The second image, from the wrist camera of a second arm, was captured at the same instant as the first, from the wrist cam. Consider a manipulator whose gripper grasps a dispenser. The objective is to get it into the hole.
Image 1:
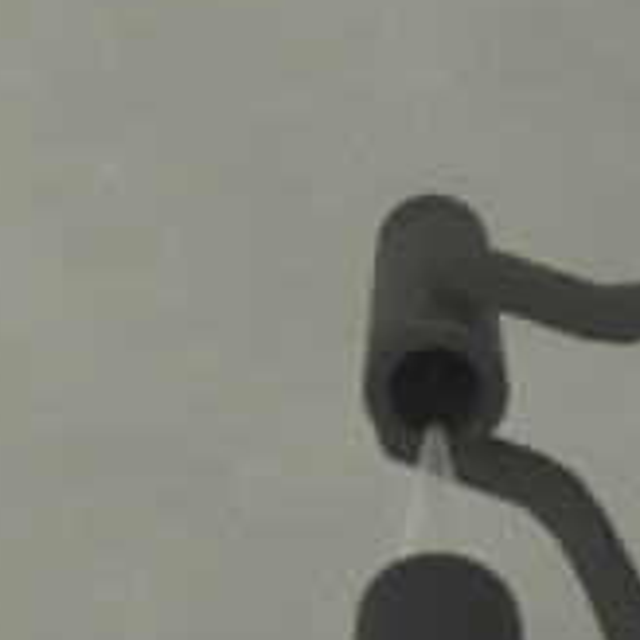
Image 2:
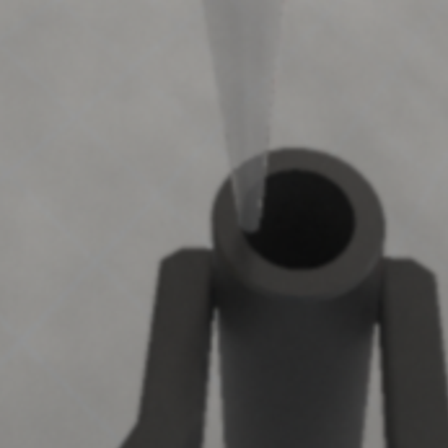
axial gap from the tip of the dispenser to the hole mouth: 0.6 mm
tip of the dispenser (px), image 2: (249, 223)
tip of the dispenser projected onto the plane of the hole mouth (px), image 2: (249, 227)
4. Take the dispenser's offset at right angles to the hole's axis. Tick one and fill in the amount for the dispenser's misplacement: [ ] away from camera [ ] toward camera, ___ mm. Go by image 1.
Away from camera, 4.3 mm
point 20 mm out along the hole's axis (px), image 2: (301, 66)
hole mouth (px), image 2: (297, 217)
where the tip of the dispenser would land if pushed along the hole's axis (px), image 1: (434, 430)
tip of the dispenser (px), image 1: (434, 432)
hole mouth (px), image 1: (435, 391)
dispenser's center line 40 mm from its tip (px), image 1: (438, 614)
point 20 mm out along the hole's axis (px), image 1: (437, 467)
